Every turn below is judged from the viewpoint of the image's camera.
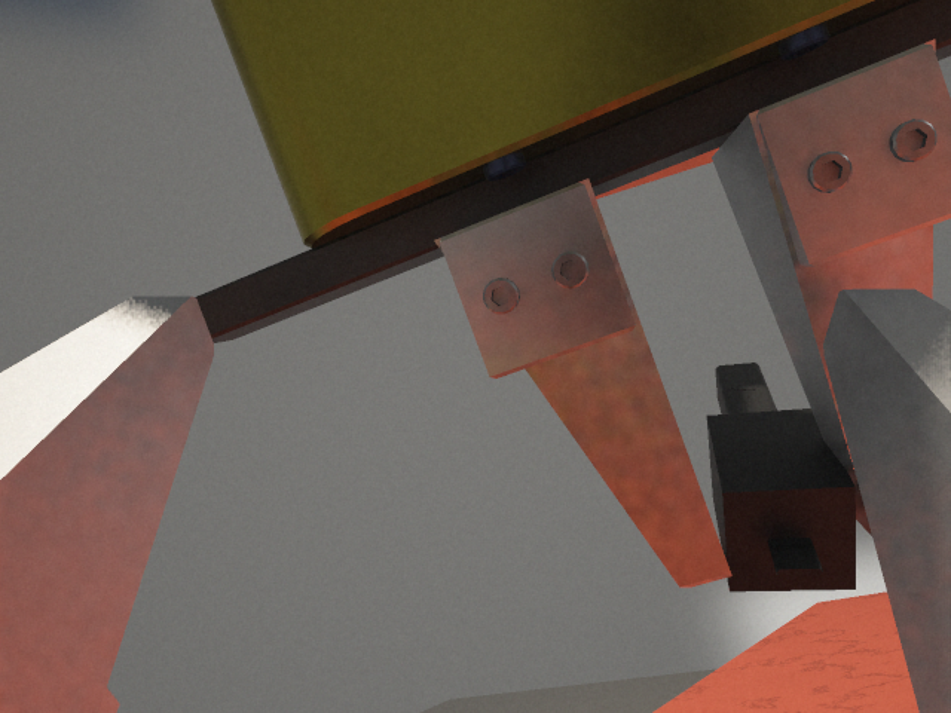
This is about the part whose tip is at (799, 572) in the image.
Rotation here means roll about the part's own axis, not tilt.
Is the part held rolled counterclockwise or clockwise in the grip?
Clockwise
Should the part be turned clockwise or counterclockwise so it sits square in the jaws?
Counterclockwise
